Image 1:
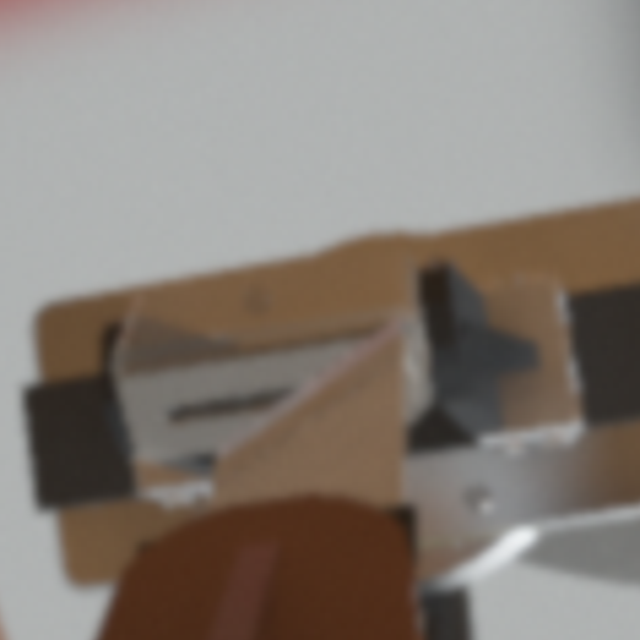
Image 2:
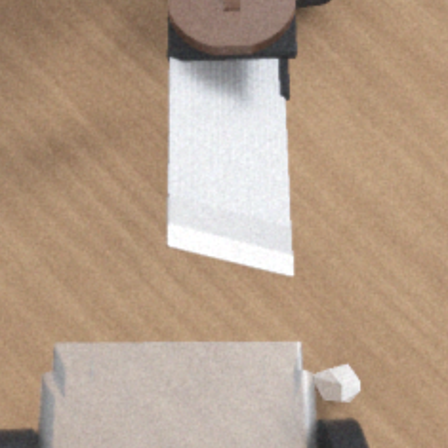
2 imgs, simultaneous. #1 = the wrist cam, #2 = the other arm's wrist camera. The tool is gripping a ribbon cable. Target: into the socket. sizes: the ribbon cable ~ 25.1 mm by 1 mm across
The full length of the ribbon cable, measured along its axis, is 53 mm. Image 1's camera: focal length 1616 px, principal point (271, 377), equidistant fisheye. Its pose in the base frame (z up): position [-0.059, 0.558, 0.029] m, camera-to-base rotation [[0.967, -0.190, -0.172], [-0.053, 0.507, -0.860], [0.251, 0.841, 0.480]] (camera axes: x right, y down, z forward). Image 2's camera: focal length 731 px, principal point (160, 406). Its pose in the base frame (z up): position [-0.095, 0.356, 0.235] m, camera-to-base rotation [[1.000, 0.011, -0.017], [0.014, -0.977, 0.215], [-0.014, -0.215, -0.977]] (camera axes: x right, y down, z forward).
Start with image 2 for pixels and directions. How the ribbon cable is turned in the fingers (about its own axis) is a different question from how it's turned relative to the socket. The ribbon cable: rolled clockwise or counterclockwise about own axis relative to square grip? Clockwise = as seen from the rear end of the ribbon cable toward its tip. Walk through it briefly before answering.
Across its tip, its midline runs from (168, 246) to (291, 276)
Square in the fingers, that would run from (161, 263) to (303, 261)
So it's rolled about 28° counterclockwise
=> counterclockwise
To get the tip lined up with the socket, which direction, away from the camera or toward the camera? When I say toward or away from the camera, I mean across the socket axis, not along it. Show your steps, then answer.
Image 2: tip at (231, 262), socket at (177, 356)
Image 1: tip at (310, 385), socket at (267, 400)
Let g be the gap along the axis, d the offset away from image 2's camera, and s the offset to the right in image 2
s ≈ 8.9 mm
In image 2 it looks 16.8 mm out along the axis: 0.93 g - 0.36 d + 0.02 s = 16.8
In image 1 it looks -2.4 mm out along the axis: 0.45 g - 0.84 d - 0.3 s = -2.4
Solving: g = 22.4 mm, d = 11.7 mm
=> toward
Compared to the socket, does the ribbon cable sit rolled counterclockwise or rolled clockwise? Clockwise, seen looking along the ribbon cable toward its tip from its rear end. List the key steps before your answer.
Across its tip, its midline runs from (168, 246) to (291, 276)
Matched to the socket, that would run from (161, 263) to (303, 261)
So it's rolled about 28° counterclockwise
=> counterclockwise
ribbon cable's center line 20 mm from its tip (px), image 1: (300, 476)
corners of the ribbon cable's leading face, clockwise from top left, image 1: (220, 444), (399, 316), (405, 323), (225, 450)
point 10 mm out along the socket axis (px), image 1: (261, 438)
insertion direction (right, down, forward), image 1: [0.07, -0.44, 0.90]
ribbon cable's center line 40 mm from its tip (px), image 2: (229, 76)
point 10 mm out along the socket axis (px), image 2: (178, 297)
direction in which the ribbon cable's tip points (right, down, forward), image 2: [-0.02, 0.96, -0.30]
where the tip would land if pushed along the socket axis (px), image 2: (233, 381)
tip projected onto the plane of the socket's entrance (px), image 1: (320, 302)
